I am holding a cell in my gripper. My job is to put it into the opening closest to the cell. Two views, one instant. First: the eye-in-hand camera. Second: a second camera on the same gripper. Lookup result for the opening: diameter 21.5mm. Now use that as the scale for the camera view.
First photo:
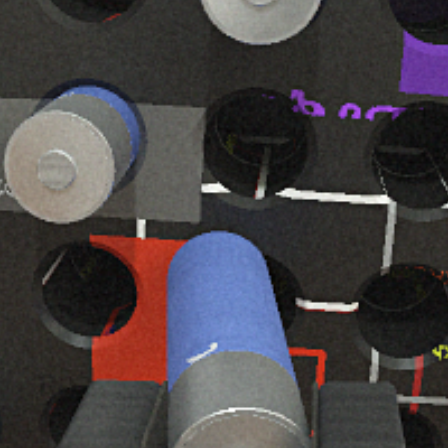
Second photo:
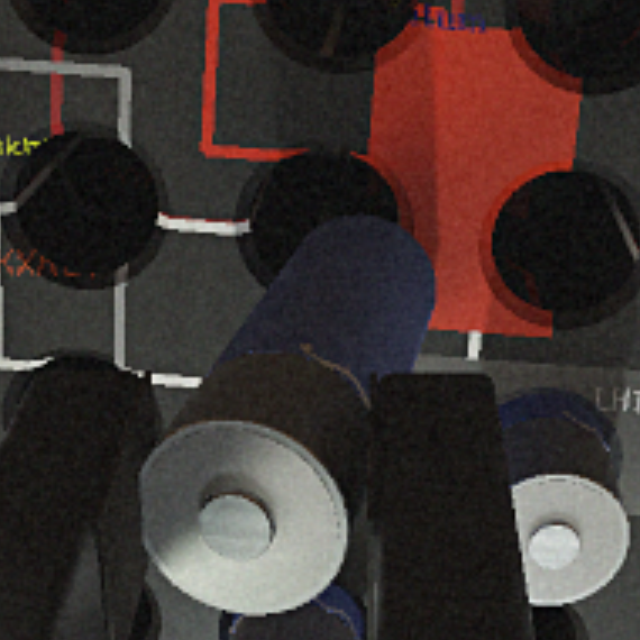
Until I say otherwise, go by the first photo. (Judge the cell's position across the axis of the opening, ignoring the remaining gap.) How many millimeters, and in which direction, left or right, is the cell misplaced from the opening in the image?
7 mm, left
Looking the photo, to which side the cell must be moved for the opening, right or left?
Right
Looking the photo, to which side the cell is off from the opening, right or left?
Left
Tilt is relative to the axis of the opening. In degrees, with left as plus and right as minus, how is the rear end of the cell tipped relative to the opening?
-8°
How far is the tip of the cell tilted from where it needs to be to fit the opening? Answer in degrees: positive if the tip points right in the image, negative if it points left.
-8°
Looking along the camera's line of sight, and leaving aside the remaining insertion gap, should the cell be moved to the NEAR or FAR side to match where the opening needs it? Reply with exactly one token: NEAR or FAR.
FAR
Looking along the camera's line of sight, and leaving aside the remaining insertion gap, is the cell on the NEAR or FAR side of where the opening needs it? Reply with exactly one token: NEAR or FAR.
NEAR
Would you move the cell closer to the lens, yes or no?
No
